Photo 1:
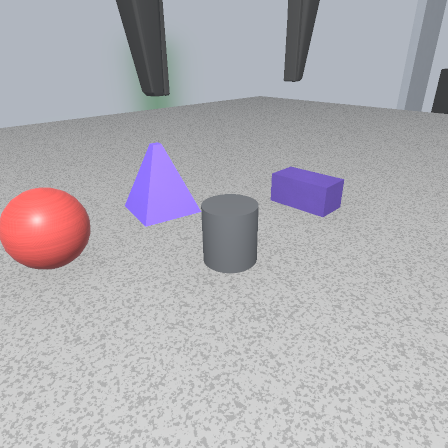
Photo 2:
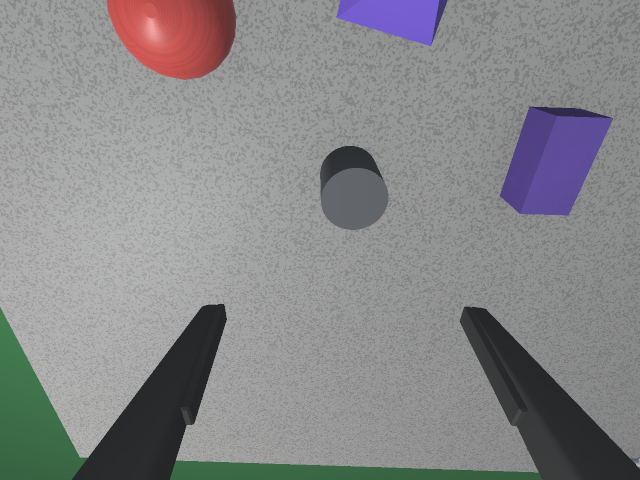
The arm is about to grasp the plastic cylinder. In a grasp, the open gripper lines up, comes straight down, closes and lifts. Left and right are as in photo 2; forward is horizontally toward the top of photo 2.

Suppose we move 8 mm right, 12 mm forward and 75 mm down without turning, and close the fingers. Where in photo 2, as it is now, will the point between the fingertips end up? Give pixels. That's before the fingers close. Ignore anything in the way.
[351, 185]

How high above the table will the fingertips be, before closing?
16 mm

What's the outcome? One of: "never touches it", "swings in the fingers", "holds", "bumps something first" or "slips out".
holds

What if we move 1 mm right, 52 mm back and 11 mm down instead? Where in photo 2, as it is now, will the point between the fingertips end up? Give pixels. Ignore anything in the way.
[341, 385]

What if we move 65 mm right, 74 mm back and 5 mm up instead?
[496, 451]

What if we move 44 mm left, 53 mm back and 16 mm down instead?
[235, 378]
